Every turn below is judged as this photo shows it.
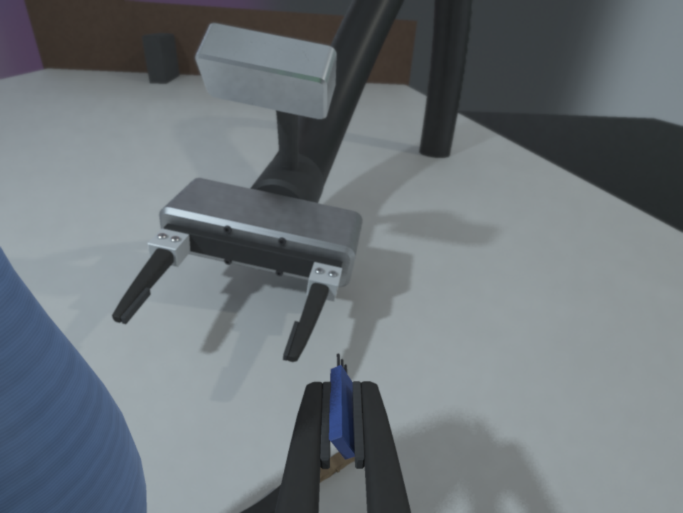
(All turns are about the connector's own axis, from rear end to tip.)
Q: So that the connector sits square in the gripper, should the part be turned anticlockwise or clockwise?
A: clockwise
